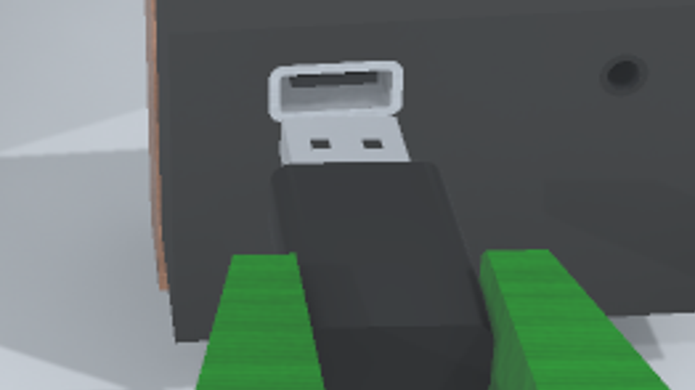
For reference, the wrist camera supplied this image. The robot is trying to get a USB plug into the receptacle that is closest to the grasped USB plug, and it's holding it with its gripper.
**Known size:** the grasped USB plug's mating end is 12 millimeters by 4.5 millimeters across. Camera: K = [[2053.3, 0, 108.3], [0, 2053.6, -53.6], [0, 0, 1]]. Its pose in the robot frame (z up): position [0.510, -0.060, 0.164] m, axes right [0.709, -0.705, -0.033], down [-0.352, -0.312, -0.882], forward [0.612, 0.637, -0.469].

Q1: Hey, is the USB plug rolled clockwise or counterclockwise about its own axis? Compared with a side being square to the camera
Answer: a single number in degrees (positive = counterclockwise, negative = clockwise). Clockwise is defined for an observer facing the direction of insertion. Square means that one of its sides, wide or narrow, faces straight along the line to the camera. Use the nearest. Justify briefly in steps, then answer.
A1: Across its tip, its midline runs from (280, 135) to (394, 133)
Square to the camera, that would run from (281, 148) to (393, 120)
So it's rolled about 16° clockwise
Answer: -16

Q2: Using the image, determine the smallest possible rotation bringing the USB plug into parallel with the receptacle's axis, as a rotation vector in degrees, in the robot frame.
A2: [2, -2, 1]

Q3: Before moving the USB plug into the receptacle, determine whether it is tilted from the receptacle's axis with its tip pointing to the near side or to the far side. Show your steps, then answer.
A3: If it were straight, the USB plug would be seen about 34° from end-on
It's seen about 32° from end-on
Its tail end leans 34 - 32 = 2° to the near side, so its tip points to the far side
Answer: Far side

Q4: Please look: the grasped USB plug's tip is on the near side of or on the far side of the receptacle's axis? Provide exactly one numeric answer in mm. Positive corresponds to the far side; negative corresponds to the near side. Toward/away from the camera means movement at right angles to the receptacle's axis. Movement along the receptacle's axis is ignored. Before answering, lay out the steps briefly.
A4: Tip at (337, 134), receptacle at (336, 91)
Gap along the axis ≈ 11.7 mm
Pushed straight in, it lands at (321, 76)
Its miss has a component of 18.4 px to the near side
Scale that way ≈ 7.69 px/mm
Offset = 18.4 / 7.69 = 2.4 mm
Answer: -2.4

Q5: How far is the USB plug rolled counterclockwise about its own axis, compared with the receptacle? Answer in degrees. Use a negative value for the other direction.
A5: -2

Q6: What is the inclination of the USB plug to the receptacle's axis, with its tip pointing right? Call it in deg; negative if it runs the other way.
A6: 0
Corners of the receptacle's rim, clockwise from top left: (280, 75), (392, 69), (391, 106), (279, 113)
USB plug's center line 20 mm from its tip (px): (366, 241)
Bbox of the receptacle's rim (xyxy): [279, 69, 392, 113]
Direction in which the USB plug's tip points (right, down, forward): [-0.04, -0.43, 0.90]
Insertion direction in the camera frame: [-0.05, -0.47, 0.88]
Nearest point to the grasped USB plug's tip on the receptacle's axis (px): (352, 150)
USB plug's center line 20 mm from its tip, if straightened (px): (368, 248)
